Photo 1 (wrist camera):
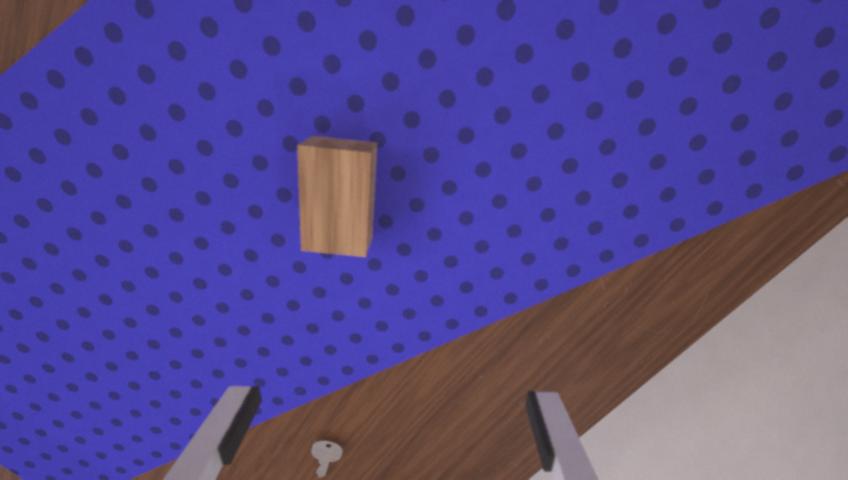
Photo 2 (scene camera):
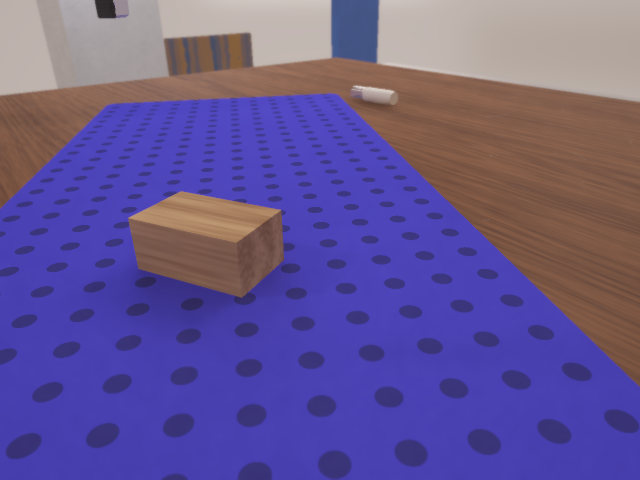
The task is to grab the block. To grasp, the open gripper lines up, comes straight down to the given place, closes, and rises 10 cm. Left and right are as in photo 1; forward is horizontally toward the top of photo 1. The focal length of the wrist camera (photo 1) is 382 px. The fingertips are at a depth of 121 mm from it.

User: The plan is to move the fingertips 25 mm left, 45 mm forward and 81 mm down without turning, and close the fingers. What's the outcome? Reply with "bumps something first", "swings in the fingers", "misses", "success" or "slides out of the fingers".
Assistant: success
